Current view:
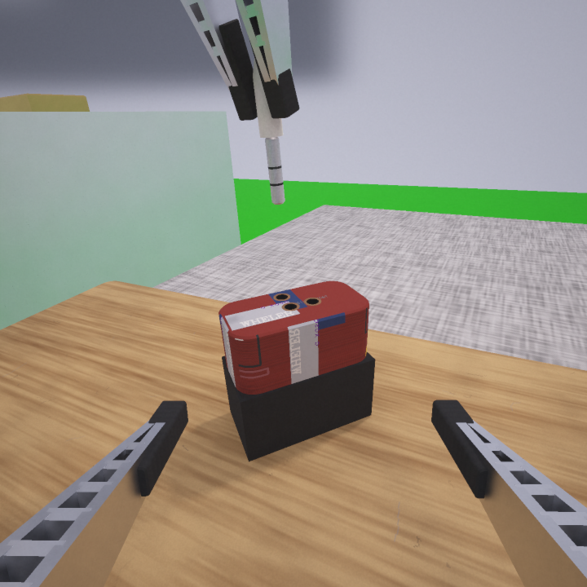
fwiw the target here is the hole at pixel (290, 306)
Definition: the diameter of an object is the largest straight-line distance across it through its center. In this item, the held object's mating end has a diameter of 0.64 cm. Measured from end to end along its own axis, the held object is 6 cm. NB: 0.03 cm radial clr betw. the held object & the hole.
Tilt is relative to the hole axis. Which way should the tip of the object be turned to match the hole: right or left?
Left

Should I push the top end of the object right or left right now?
Right

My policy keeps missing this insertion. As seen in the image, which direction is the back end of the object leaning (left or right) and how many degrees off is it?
Left, 2.5 degrees

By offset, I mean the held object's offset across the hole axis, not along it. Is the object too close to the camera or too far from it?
Too far

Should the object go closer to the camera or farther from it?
Closer

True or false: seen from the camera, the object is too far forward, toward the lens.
False

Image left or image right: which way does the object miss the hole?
Image left

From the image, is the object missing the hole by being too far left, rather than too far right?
Yes

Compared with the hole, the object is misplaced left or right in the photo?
Left

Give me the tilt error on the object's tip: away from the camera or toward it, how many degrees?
Away from the camera, 3.1°
